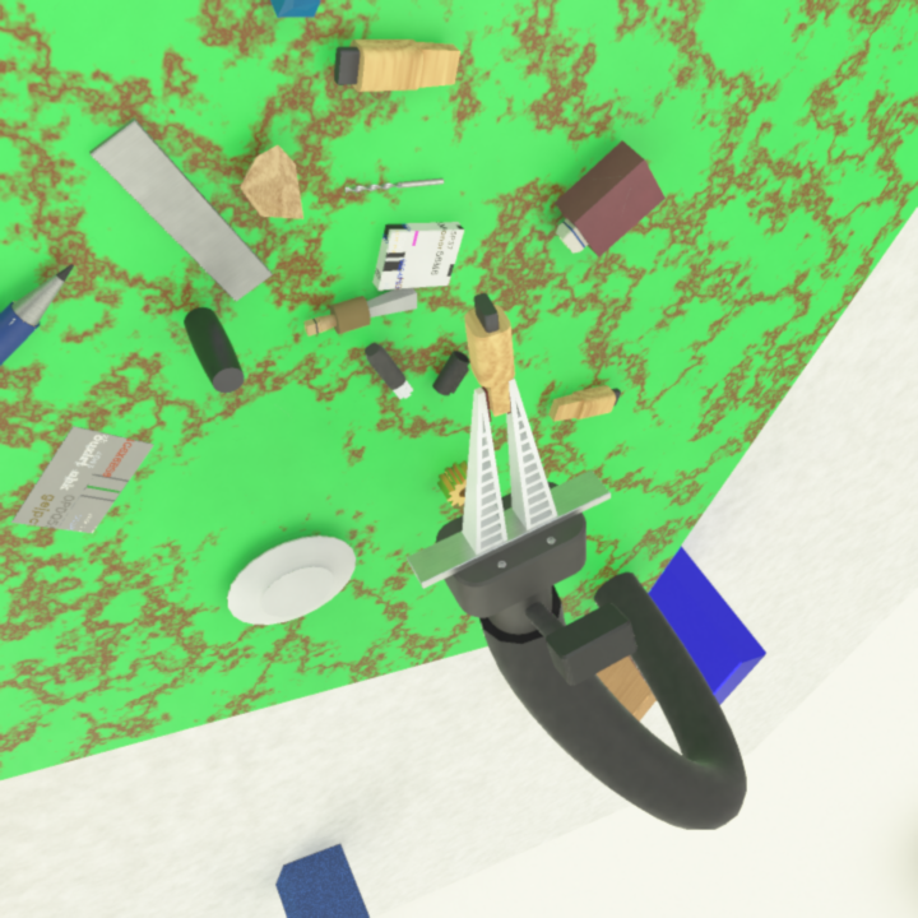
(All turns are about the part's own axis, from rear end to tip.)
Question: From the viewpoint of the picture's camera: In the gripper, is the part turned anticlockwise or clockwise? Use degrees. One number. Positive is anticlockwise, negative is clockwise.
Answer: -7.6
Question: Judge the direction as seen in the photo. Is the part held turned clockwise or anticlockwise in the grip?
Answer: clockwise
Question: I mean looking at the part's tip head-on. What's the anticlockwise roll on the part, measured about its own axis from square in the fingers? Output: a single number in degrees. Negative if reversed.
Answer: -7.6
